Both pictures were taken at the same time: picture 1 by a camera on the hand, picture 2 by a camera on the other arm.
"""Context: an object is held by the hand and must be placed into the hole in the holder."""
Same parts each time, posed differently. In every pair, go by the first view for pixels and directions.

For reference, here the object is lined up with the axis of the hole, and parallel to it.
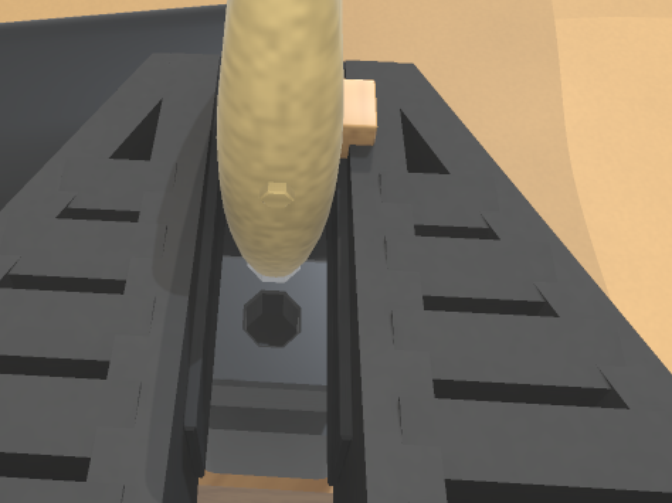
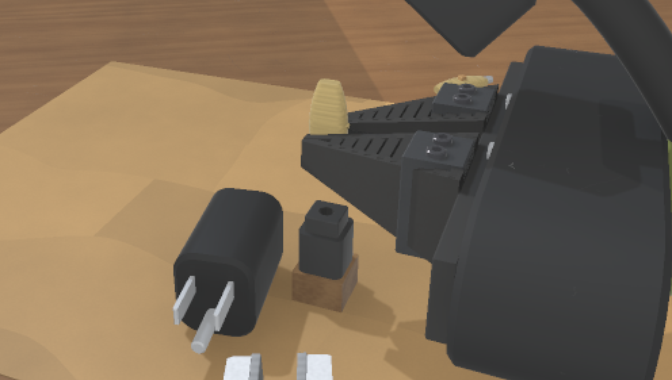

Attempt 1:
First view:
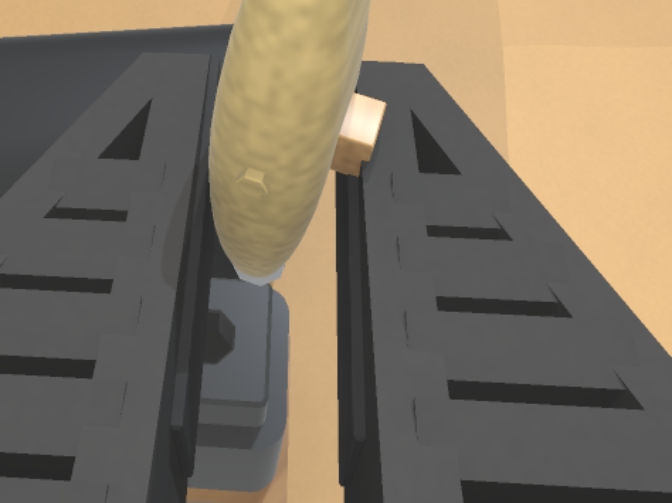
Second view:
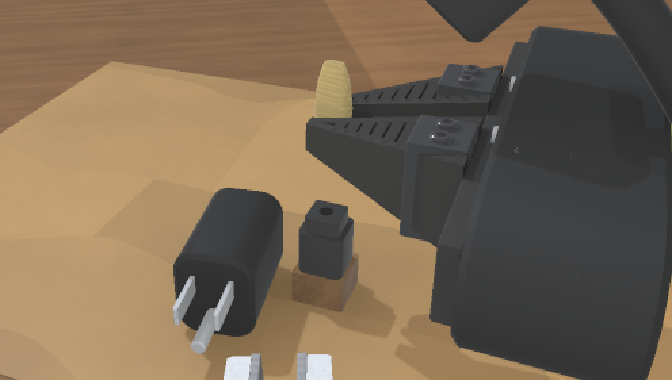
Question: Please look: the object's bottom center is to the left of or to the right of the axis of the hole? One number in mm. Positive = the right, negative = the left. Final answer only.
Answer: 4.1
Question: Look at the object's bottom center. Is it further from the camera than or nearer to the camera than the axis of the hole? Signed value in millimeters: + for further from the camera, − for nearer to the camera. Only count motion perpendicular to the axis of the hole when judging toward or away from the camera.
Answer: -0.3
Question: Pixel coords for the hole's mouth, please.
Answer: (206, 336)

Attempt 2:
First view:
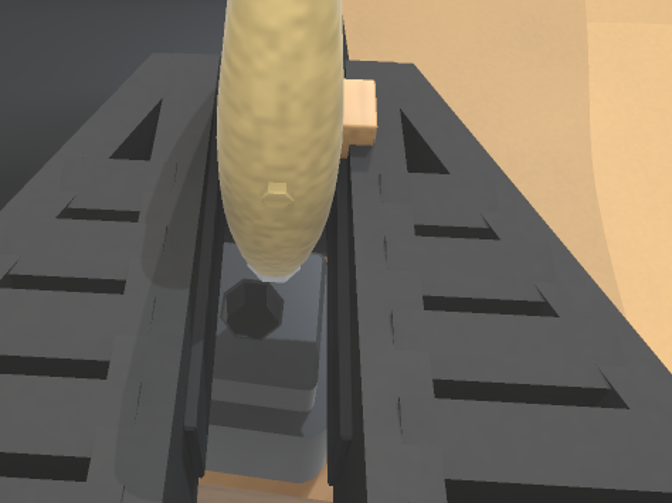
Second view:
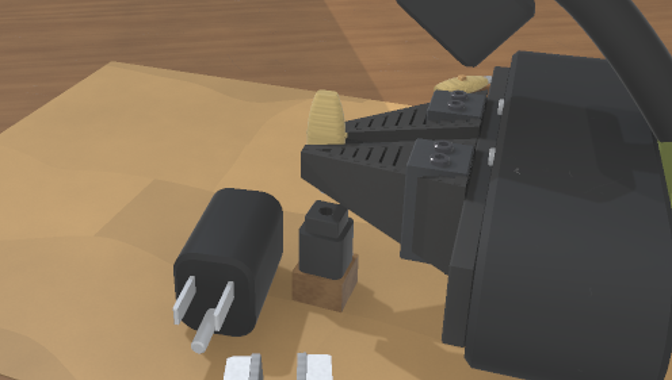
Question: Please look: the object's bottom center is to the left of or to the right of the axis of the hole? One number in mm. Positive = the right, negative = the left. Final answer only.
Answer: 1.7
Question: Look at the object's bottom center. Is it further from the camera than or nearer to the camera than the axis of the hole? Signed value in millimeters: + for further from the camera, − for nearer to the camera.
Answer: 1.1
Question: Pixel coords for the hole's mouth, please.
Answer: (252, 308)

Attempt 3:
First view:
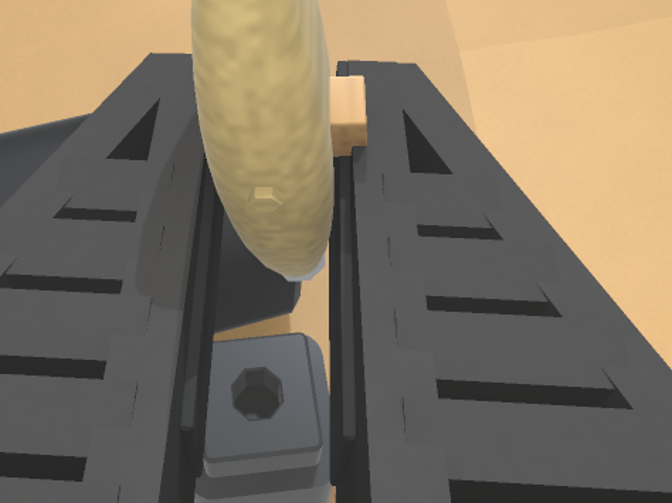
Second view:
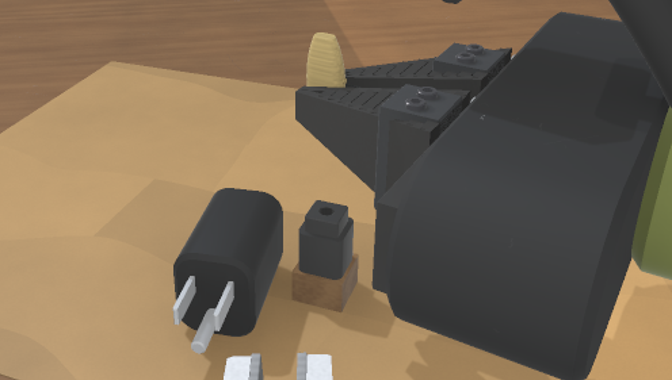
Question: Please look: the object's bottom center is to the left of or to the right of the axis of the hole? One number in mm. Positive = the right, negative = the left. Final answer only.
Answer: 3.2
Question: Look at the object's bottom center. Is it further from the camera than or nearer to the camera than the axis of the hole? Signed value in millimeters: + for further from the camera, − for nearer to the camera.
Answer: 2.0
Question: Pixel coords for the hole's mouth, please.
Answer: (257, 393)
